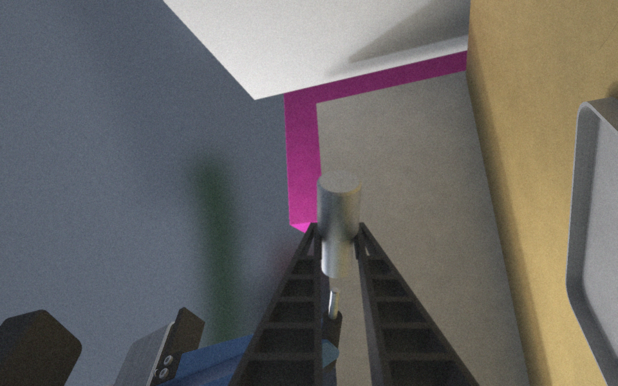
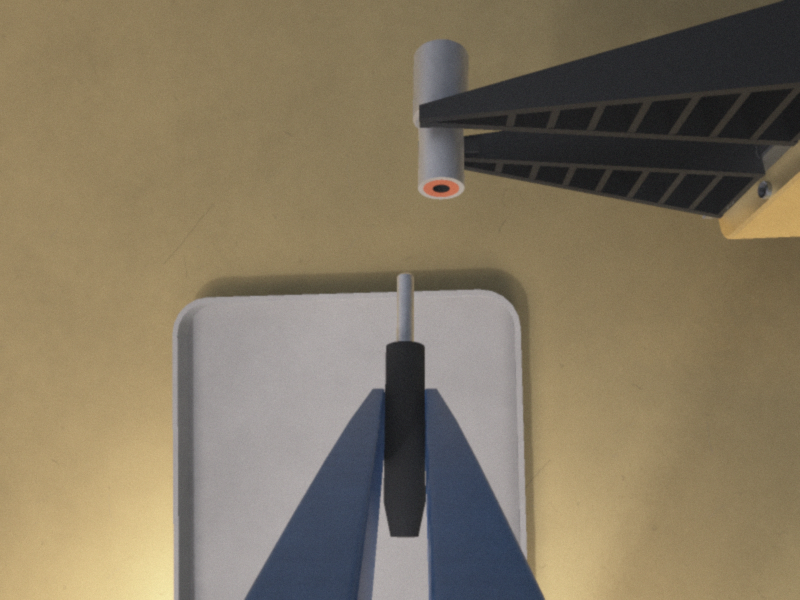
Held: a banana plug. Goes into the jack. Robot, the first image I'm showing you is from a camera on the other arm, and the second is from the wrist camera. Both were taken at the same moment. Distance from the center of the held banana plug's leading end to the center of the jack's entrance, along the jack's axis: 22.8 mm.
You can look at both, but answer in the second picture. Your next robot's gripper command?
Tilt the banana plug's rear end 3° further from the camera, pivoting on its leading end. Shift the banana plug 0.0085 m to the right. Then slide it straight in.
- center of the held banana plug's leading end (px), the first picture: (335, 289)
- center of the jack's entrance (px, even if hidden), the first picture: (336, 267)
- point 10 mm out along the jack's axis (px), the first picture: (336, 284)
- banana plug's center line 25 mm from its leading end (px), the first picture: (331, 326)
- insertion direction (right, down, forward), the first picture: [-0.01, -0.81, -0.58]
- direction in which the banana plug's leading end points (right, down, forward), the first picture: [0.05, -0.82, -0.57]
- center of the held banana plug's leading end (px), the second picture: (405, 274)
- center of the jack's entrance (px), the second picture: (441, 188)
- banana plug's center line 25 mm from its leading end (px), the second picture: (405, 376)
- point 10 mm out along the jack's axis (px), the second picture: (441, 225)
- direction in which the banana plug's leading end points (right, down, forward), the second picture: [0.01, -0.93, 0.36]
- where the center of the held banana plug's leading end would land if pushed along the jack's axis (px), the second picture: (407, 188)
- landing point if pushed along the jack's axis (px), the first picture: (336, 251)
